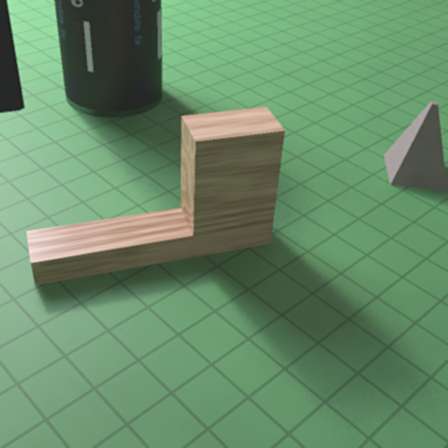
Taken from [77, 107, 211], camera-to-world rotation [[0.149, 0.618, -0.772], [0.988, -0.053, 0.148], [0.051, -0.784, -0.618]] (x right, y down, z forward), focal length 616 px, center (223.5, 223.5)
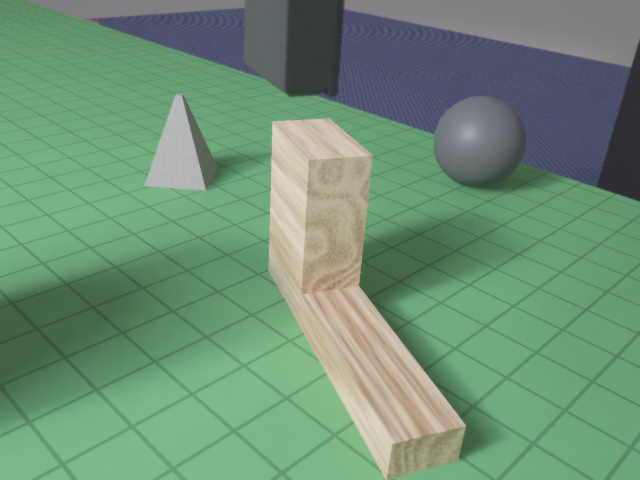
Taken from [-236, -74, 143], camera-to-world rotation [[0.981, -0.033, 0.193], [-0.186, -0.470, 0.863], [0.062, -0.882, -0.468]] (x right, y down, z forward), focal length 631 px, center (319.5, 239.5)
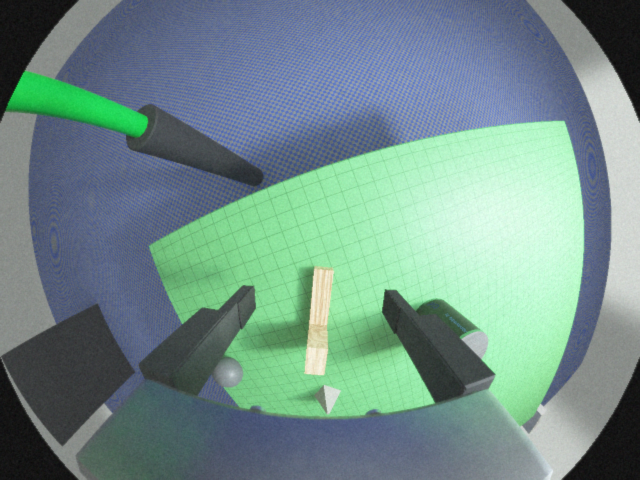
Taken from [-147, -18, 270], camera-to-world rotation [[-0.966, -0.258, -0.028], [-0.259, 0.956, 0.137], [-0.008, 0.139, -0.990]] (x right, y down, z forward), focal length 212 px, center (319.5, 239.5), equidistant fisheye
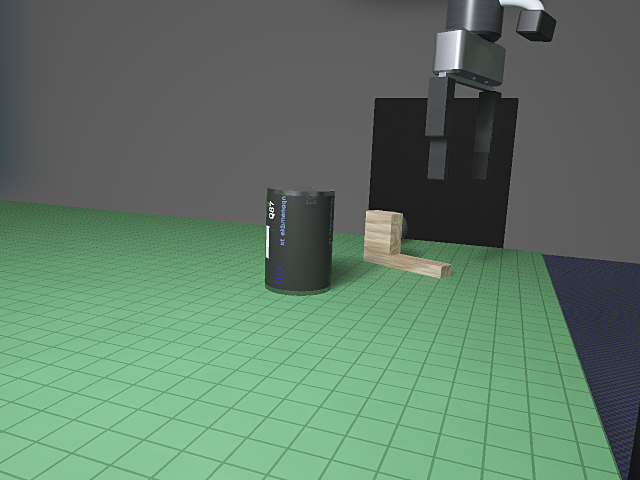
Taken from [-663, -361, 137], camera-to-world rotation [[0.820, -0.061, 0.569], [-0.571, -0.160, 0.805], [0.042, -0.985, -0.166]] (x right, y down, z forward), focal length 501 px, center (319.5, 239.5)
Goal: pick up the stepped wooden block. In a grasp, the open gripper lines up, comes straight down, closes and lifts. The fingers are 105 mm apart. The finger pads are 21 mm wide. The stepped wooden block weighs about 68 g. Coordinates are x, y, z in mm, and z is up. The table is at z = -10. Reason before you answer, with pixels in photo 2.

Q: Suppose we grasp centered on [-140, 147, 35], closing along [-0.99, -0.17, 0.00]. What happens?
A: Open fingertips: [311, 222] and [536, 197]
Their height above the table: 45 mm
Way in: a finger hits the stepped wooden block at [318, 159].
Answer: A finger hits the stepped wooden block on the way in.
